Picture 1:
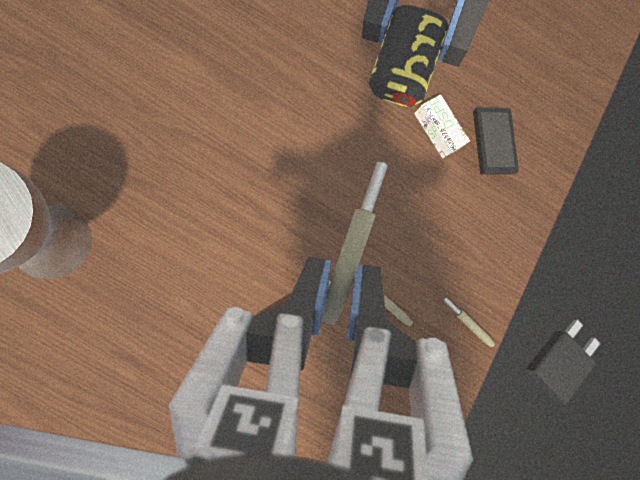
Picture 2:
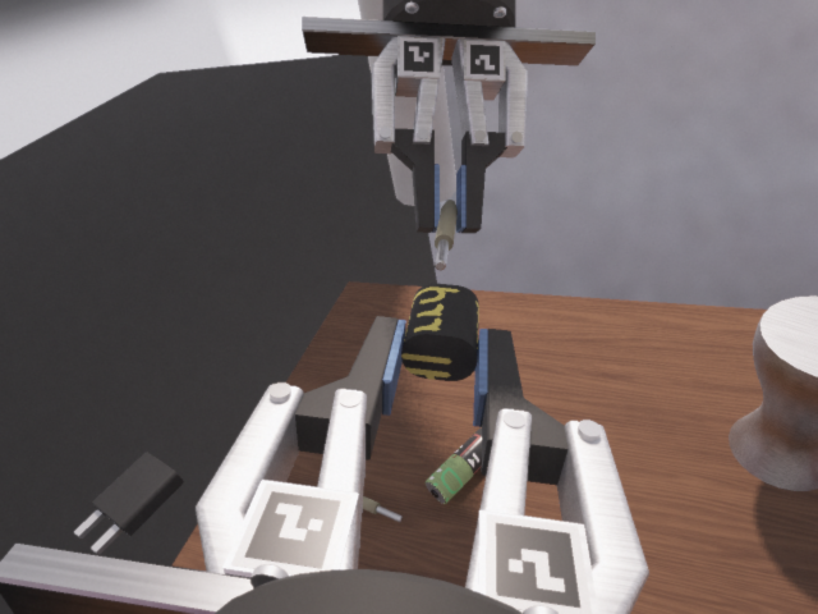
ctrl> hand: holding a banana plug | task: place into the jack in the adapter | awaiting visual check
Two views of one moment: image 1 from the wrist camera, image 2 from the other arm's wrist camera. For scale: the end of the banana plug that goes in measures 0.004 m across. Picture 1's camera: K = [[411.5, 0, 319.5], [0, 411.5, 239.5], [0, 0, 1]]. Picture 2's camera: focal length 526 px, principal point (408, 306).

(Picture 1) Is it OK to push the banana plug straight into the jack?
Yes. It's lined up and straight, so push it straight in.
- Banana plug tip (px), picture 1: (382, 162)
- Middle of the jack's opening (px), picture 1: (404, 99)
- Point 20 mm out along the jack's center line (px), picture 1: (385, 154)
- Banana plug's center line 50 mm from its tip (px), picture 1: (334, 302)
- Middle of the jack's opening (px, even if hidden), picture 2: (434, 301)
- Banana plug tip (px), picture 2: (440, 266)
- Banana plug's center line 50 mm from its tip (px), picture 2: (449, 210)
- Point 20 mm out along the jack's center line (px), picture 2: (439, 270)
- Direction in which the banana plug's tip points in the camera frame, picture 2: [-0.13, 0.53, -0.84]
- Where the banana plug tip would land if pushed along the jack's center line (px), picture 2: (434, 301)
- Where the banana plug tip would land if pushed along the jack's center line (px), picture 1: (404, 99)
